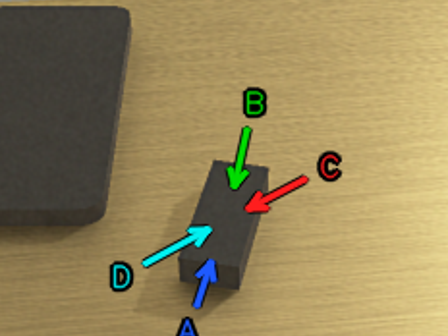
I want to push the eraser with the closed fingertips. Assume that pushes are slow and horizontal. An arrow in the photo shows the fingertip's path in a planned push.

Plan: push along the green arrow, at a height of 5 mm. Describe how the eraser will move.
It slides along with almost no turn.
